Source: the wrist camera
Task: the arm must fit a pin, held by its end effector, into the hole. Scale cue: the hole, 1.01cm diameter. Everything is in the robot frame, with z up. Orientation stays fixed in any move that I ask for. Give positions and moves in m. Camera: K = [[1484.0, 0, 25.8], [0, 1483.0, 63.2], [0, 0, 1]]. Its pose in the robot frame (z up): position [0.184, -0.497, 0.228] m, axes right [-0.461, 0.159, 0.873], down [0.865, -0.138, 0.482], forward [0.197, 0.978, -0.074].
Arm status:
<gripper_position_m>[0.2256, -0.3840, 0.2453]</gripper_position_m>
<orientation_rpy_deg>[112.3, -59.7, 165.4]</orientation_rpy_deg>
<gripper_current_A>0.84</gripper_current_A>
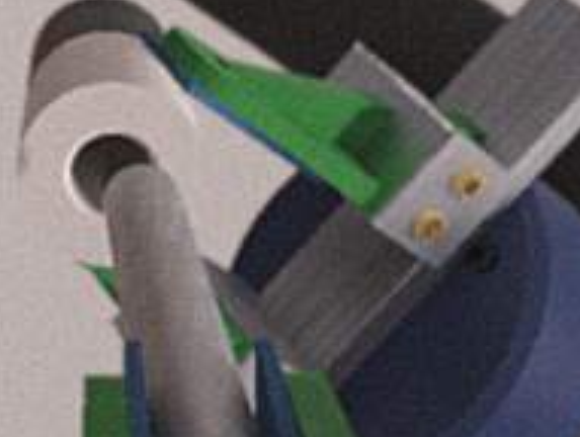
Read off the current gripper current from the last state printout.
0.84 A
